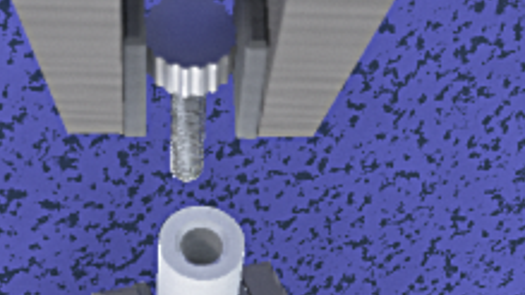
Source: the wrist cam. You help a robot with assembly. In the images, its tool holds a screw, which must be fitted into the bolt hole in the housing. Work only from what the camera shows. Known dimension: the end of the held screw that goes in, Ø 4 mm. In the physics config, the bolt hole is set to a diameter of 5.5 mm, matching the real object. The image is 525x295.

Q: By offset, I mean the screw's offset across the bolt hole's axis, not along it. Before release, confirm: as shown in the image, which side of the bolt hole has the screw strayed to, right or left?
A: Left
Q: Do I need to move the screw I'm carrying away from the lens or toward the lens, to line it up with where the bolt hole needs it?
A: I need to move it toward the lens.
